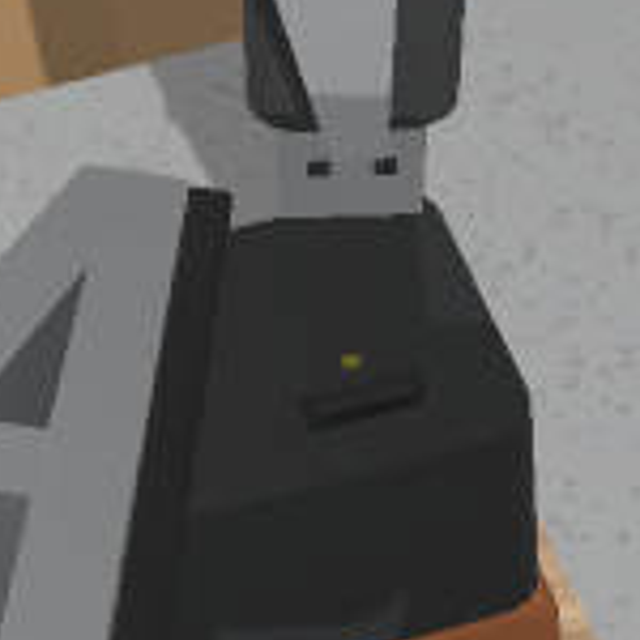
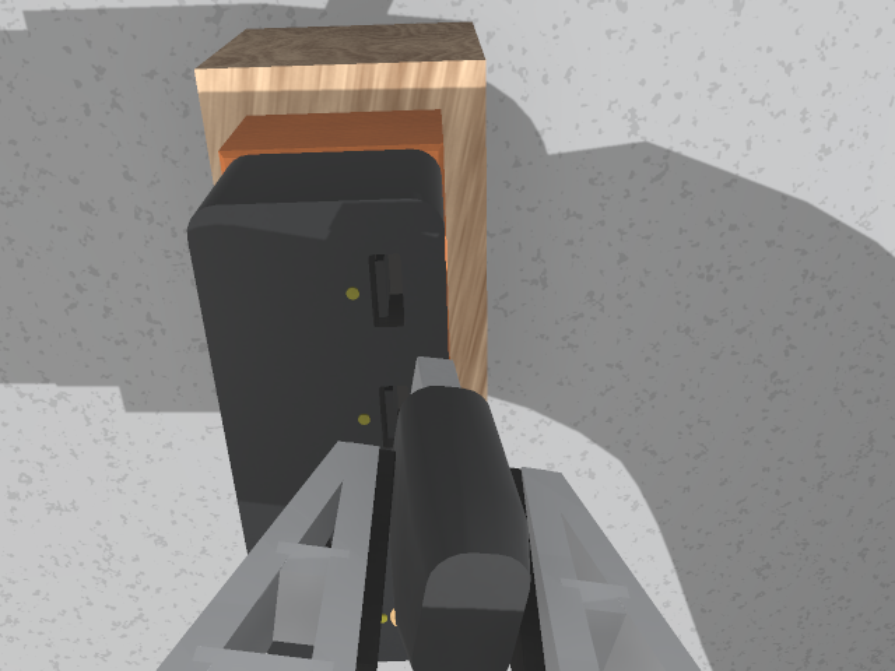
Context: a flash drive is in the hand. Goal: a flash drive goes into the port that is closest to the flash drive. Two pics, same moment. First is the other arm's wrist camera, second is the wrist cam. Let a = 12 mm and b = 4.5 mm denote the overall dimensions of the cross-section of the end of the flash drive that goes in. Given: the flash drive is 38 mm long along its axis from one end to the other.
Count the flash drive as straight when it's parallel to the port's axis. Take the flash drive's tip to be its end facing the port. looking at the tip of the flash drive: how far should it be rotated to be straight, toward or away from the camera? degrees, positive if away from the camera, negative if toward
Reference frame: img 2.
-5°

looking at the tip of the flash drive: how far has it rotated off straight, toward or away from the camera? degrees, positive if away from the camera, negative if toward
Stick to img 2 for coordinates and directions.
+5°

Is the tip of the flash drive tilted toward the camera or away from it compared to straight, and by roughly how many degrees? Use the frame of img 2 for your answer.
Away from the camera, 5°

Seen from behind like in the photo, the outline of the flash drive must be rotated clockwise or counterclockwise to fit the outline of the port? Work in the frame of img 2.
counterclockwise

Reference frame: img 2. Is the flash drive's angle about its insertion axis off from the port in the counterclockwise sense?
No.

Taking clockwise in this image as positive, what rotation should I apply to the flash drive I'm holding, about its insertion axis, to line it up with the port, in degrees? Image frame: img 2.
-12°

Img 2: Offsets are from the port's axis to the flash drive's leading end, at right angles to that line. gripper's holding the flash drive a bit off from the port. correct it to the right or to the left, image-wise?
to the left

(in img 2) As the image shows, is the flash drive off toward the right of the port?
Yes

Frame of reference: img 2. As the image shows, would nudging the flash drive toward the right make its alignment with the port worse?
Yes

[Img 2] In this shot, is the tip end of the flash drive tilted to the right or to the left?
It's tilted to the left.

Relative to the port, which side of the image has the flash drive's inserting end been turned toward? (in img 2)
Left
